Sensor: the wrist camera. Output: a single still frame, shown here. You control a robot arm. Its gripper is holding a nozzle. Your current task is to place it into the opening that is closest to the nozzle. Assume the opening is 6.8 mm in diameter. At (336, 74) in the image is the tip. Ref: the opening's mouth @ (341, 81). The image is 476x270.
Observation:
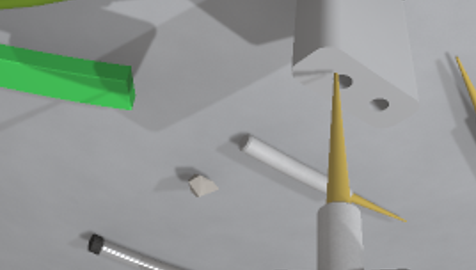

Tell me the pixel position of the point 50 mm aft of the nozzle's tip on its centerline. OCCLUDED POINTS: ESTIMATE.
(338, 206)
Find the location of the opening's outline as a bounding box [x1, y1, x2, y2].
[331, 74, 352, 88]
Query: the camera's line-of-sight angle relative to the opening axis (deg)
49°
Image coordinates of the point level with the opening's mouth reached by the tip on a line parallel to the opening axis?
(335, 70)
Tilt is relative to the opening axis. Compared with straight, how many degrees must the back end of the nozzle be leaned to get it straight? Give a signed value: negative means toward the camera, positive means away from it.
+7°
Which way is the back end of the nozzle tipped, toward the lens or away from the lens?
Toward the lens
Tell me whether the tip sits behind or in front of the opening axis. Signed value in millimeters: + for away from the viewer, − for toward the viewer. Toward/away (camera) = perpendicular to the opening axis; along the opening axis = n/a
-5
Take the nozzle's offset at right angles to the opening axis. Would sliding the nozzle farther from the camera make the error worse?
No
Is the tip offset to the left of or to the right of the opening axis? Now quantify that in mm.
left, 2 mm
